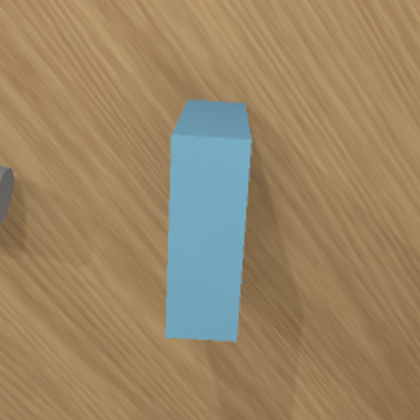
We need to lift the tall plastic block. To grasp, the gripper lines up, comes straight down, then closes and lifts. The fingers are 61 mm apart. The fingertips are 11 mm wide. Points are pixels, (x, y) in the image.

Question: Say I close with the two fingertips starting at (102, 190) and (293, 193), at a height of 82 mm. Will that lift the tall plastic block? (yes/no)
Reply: yes
